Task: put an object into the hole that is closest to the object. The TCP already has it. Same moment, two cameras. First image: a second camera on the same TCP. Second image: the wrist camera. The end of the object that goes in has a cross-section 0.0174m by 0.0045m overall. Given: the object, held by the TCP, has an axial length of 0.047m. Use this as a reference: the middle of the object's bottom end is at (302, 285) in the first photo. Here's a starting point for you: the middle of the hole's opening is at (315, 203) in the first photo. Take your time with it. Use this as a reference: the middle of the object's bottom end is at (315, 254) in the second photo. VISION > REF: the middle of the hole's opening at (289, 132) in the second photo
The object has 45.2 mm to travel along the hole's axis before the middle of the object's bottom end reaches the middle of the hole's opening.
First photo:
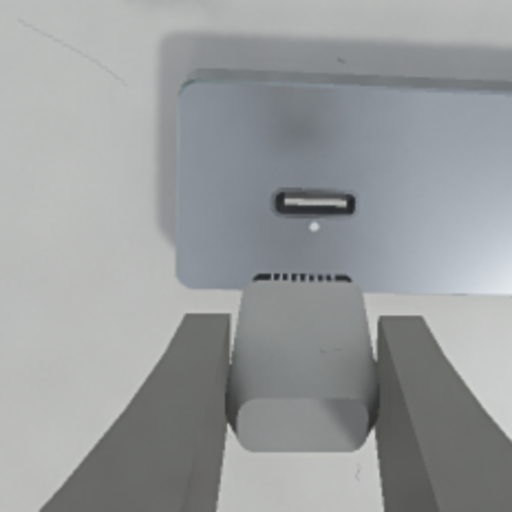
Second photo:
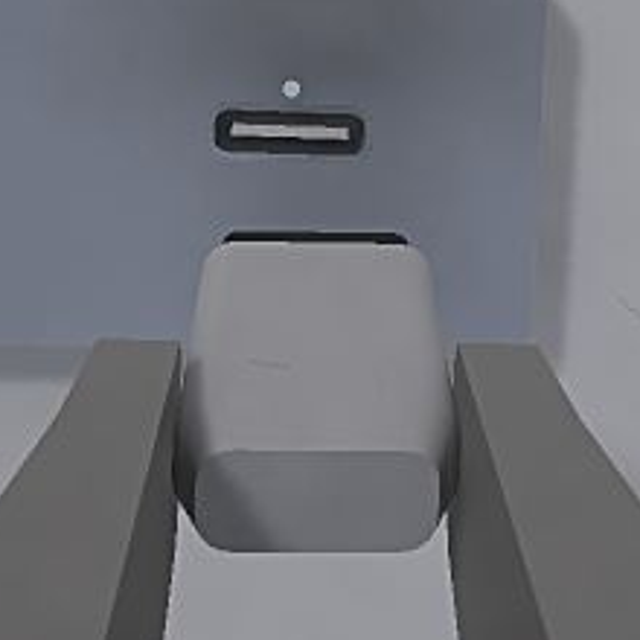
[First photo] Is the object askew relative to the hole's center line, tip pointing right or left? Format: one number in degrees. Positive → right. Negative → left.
0

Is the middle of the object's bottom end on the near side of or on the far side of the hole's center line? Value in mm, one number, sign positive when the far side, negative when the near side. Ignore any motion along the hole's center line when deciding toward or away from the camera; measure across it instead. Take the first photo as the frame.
-2.2

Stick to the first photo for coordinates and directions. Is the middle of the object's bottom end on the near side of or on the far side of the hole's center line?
near side

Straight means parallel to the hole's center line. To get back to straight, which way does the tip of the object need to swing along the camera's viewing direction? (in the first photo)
Toward the camera

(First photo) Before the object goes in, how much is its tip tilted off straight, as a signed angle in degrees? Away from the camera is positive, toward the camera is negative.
+4°

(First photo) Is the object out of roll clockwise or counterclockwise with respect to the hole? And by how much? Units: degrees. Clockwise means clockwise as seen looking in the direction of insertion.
1 degree counterclockwise

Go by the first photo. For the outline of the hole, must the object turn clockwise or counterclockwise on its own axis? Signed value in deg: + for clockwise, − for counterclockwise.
1
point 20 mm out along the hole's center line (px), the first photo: (318, 239)
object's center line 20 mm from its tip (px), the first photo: (302, 334)
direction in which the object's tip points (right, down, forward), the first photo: [-0.08, -0.17, 0.98]
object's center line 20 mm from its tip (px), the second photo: (316, 340)
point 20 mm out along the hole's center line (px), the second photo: (285, 171)
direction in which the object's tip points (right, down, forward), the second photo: [-0.08, -0.17, 0.98]
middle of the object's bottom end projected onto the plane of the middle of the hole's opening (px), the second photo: (318, 149)
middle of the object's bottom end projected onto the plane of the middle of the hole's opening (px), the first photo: (300, 195)

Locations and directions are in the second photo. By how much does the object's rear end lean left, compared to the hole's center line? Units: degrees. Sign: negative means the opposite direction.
-1

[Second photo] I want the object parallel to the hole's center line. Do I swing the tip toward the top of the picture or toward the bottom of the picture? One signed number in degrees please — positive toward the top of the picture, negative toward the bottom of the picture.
-4
